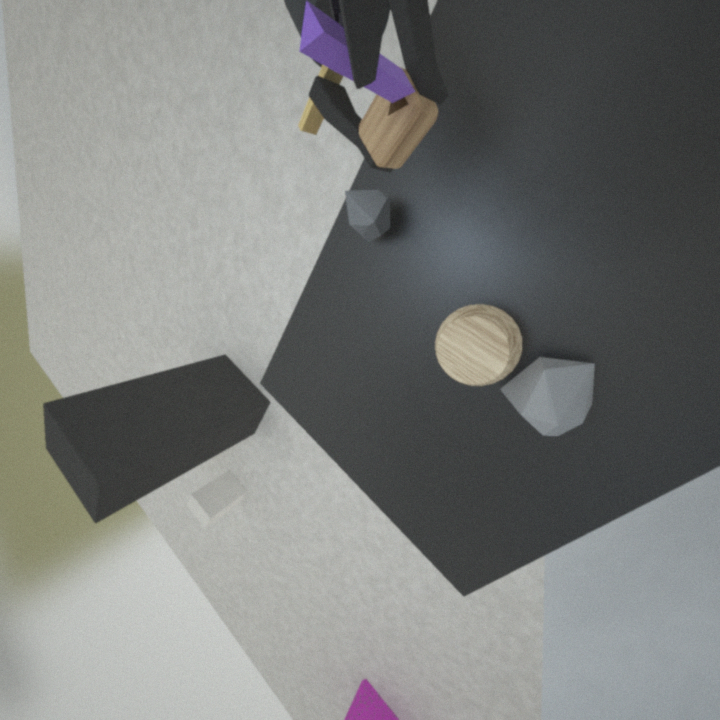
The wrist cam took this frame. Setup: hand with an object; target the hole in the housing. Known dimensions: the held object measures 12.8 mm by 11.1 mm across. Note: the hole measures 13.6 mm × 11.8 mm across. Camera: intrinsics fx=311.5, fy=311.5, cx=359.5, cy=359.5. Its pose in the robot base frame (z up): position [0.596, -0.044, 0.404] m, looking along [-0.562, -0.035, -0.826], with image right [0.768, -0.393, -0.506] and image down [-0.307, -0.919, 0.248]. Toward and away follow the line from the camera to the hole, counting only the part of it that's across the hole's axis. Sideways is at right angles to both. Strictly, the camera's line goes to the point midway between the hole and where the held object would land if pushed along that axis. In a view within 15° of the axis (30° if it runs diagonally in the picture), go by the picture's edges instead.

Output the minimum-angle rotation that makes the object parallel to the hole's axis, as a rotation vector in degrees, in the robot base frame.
[1, -6, 0]
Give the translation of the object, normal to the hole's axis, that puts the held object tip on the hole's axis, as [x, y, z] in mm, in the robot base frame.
[-5.2, -1.4, -1.5]
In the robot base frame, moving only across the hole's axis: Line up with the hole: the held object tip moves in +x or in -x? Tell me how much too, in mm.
-x, 5 mm
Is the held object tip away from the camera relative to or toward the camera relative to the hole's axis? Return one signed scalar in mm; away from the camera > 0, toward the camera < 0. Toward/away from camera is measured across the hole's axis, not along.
-2
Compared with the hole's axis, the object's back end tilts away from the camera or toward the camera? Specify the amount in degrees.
toward, 3°
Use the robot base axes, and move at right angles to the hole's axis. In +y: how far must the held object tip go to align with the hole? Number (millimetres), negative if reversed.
-1
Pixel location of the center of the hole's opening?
x=397, y=100
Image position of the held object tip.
x=402, y=88
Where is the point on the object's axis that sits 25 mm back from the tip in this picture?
x=370, y=67
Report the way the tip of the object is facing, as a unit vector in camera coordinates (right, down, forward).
[0.64, -0.28, 0.72]
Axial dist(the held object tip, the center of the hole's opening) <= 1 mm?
yes
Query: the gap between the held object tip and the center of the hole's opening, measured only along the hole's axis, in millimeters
1 mm
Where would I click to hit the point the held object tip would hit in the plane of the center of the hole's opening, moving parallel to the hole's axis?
x=403, y=88
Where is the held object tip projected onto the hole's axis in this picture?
x=396, y=100
